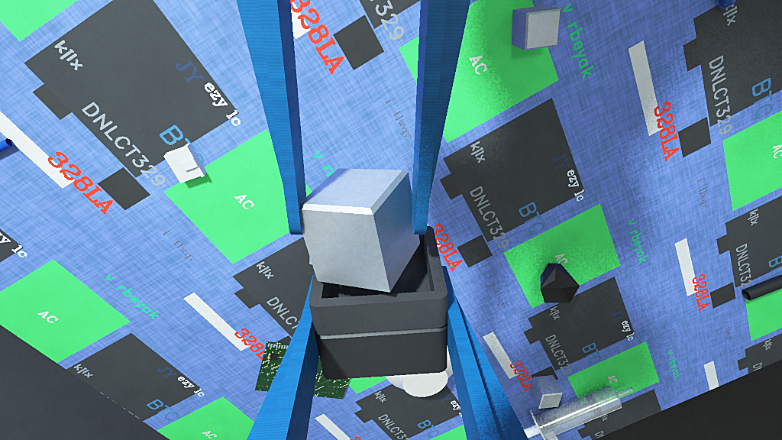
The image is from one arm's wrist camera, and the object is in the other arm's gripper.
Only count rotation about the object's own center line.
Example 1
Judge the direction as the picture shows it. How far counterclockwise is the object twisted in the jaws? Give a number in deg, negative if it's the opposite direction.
-26
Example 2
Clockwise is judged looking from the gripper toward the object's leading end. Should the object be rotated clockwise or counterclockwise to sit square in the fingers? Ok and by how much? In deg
26° counterclockwise
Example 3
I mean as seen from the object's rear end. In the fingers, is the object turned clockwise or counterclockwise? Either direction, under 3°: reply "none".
clockwise
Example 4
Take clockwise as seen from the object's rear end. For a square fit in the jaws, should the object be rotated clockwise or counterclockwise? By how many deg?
26° counterclockwise
